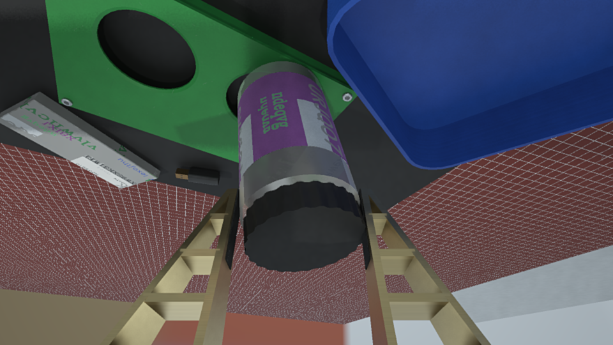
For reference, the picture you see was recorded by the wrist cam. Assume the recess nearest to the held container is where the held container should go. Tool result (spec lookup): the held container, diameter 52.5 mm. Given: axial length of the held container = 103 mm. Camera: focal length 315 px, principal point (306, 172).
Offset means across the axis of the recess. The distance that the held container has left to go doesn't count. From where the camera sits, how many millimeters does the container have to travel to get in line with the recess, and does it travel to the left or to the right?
9 mm, to the left
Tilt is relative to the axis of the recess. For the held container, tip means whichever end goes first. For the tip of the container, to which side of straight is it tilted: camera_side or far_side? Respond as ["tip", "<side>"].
["tip", "far_side"]
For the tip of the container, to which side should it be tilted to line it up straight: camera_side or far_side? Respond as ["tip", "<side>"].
["tip", "camera_side"]
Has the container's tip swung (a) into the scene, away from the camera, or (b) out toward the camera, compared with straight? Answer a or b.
a
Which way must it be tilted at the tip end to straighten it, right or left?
right
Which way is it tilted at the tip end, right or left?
left
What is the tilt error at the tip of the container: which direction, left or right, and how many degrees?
Left, 10°
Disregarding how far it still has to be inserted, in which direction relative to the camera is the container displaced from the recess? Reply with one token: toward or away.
toward
